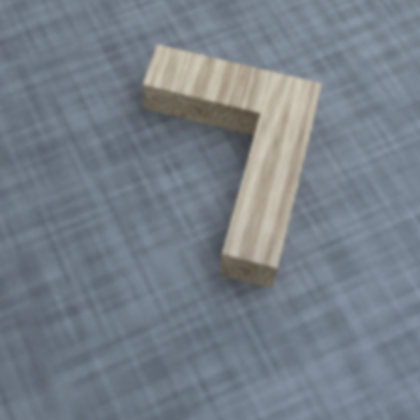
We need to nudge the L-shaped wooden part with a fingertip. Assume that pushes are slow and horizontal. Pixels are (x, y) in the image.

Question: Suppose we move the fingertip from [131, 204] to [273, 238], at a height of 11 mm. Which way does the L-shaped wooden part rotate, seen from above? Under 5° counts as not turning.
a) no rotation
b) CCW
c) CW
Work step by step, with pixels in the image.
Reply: In the image, it goes mostly right.
The center of mass is at [247, 143].
The push's line passes below the center of mass.
Pushing right, below the center of mass, turns it counterclockwise.
Answer: b
